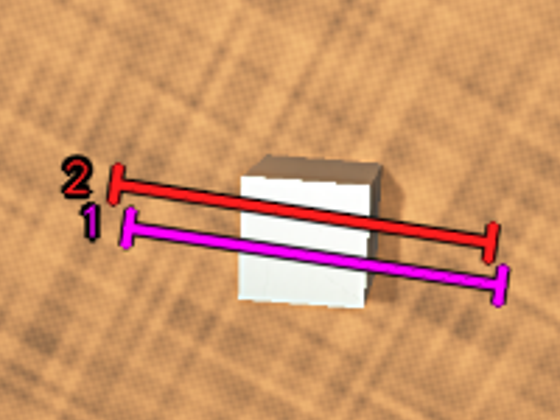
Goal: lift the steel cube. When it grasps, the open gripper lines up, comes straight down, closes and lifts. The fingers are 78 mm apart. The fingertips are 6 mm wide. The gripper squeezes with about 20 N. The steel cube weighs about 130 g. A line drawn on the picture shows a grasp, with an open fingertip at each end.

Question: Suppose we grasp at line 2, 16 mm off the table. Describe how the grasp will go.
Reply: It's held firmly, and lifts cleanly.
